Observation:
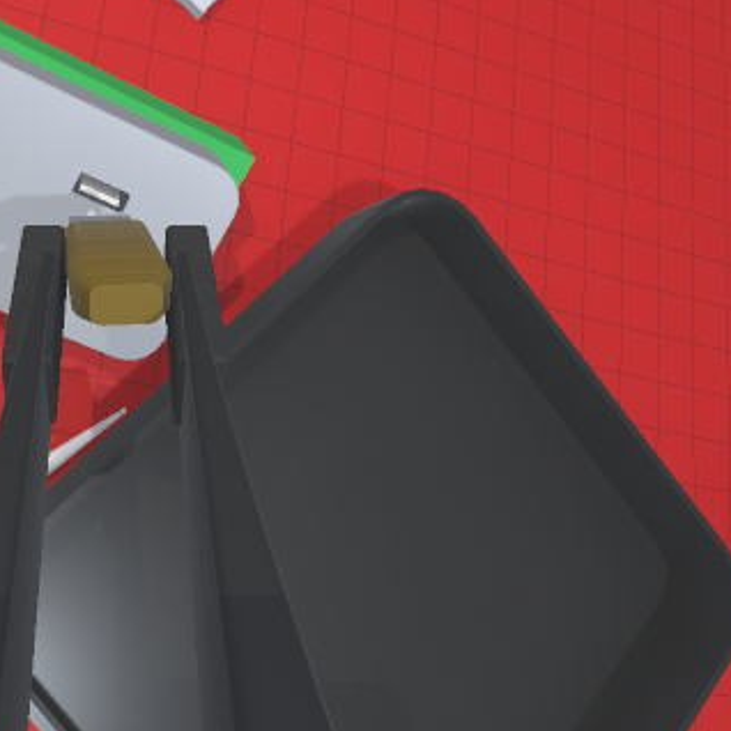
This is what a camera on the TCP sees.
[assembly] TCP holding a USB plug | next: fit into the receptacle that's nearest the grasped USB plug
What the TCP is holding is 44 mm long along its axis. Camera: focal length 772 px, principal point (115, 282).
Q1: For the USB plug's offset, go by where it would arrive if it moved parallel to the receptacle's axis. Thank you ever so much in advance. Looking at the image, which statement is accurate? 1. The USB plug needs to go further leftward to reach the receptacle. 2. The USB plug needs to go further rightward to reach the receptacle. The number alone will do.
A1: 2
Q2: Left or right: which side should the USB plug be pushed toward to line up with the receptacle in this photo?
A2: right
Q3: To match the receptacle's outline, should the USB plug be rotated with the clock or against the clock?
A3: with
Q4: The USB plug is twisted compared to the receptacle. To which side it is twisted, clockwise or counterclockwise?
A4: Counterclockwise
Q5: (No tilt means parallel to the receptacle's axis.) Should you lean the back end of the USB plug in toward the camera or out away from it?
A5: away
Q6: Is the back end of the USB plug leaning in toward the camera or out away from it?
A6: toward
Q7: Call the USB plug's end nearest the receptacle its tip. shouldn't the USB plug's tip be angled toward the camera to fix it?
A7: yes
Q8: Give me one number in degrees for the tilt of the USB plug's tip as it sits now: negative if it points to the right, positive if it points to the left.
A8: +4°
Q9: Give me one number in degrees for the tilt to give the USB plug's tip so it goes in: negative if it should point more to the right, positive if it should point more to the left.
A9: -4°
